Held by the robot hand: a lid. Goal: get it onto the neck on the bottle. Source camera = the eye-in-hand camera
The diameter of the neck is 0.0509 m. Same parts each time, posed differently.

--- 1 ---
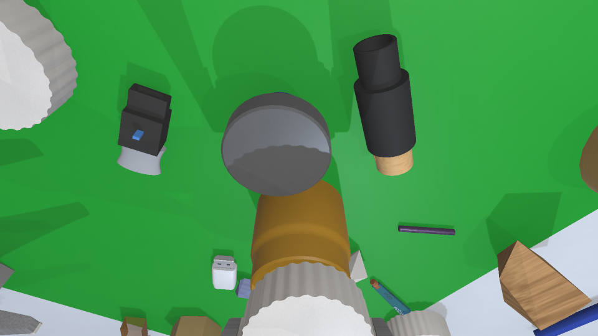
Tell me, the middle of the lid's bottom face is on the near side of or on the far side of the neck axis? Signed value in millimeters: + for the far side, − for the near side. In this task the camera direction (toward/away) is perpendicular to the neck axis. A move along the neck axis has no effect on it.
-3.8
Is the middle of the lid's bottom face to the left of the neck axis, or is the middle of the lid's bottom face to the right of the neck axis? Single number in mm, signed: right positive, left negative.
2.5

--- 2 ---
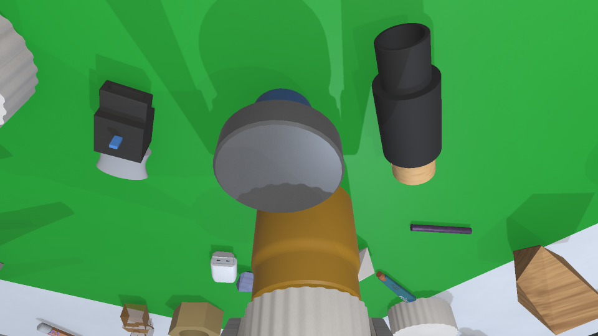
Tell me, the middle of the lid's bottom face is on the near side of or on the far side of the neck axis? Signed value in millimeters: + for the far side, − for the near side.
0.0
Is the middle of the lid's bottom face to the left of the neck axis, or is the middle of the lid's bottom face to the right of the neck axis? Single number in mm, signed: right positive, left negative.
0.0

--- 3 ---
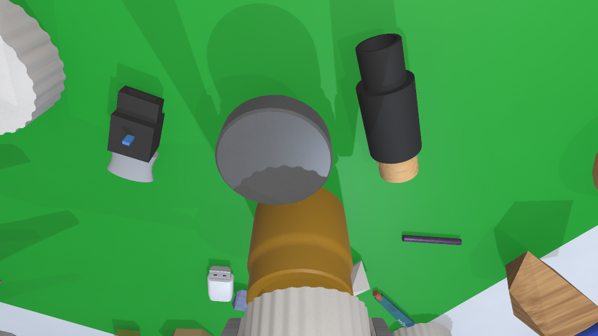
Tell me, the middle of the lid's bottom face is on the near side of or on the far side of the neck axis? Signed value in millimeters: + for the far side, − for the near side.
-1.4
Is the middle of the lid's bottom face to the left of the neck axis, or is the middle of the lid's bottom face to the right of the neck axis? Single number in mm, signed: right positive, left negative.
2.8

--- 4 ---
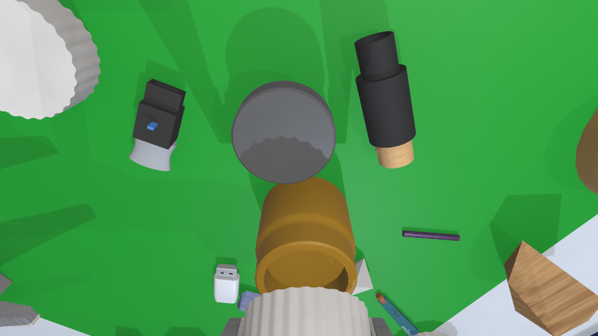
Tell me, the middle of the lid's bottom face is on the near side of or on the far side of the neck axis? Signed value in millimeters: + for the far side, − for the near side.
2.7
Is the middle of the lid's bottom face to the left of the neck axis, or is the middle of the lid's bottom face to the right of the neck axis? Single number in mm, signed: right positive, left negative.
-0.2
